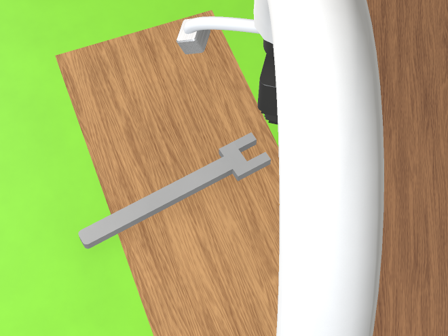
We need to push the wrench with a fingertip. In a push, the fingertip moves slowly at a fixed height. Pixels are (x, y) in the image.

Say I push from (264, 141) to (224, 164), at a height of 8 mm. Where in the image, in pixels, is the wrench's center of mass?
(182, 188)

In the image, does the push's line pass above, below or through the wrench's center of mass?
Through it

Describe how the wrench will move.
It slides along with almost no turn.
